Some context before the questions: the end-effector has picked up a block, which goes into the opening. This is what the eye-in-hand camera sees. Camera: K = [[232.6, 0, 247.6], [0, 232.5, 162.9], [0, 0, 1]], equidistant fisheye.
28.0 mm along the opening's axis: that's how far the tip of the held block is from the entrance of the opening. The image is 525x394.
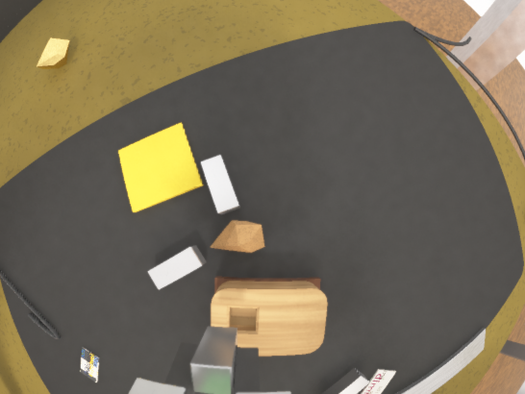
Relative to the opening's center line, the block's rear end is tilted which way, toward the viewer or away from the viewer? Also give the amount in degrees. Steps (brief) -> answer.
Tip at (223, 338)
30 mm back along its center line: (214, 368)
If it were straight, that would be at (214, 368)
The difference has a component of 0.0 px away from the viewer
At about 1.73 px/mm, that's 0.0 / 1.73 = 0.0 mm
Its rear end leans asin(0.0 / 30) = 0° that way
Final answer: 0 degrees
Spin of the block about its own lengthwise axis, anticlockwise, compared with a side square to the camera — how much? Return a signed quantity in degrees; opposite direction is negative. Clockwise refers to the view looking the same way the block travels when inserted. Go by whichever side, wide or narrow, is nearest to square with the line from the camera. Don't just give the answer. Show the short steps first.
Across its tip, its midline runs from (209, 337) to (236, 339)
Square to the camera, that would run from (209, 335) to (236, 341)
So it's rolled about 13° anticlockwise
Final answer: +13
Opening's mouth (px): (242, 320)
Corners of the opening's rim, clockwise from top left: (229, 308), (256, 309), (255, 332), (228, 330)
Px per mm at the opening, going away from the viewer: 1.3
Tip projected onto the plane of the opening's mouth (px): (227, 319)
